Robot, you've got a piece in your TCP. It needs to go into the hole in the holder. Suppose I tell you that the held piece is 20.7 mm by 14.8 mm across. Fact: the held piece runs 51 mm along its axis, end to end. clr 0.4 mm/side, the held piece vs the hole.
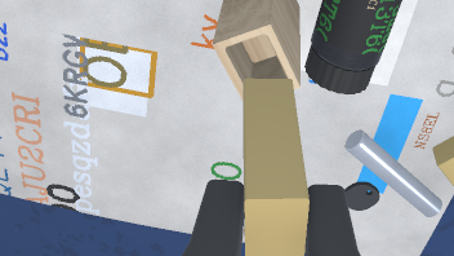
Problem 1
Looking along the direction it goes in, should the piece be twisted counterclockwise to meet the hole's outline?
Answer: Yes.
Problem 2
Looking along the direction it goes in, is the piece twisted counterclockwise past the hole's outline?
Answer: No.
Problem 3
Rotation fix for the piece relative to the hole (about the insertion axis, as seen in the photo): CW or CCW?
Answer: CCW
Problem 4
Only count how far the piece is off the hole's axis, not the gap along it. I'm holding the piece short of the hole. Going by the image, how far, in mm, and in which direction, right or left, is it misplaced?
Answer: 4.5 mm, right
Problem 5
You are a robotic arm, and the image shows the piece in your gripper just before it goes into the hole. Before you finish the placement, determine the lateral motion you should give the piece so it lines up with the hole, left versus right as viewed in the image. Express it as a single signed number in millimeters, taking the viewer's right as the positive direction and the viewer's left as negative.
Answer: -4.5 mm
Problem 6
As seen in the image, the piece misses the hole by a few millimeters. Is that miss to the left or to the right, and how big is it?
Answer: To the right, 4.5 mm
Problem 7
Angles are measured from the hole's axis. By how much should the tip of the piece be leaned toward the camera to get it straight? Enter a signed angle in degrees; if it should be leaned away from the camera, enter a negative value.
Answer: 3°
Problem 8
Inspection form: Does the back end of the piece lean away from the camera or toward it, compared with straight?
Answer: The back end leans 3° toward the camera.
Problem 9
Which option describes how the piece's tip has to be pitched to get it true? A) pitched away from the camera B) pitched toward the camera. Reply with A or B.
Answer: B
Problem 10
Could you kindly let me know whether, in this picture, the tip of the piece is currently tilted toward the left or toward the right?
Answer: The tip is tilted toward the left.
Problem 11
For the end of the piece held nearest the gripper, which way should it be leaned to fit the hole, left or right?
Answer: left
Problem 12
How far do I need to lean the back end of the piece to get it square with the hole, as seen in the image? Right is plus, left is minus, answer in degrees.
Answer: -4°
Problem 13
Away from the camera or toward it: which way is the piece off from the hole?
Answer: toward
